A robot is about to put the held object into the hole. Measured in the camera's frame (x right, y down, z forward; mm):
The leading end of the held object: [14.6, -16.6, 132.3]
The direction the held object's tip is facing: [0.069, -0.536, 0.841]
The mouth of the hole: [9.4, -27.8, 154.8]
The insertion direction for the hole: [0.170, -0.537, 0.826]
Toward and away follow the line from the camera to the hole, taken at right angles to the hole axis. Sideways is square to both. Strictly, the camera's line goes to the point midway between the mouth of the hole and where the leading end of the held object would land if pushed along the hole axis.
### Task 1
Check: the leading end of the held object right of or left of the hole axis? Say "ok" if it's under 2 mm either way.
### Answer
Right

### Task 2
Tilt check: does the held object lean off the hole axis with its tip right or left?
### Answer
Left

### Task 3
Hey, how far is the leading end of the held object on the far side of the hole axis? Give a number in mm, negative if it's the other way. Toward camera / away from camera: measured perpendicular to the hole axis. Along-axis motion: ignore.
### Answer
-4

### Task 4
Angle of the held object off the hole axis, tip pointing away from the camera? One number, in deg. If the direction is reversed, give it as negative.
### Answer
1.5
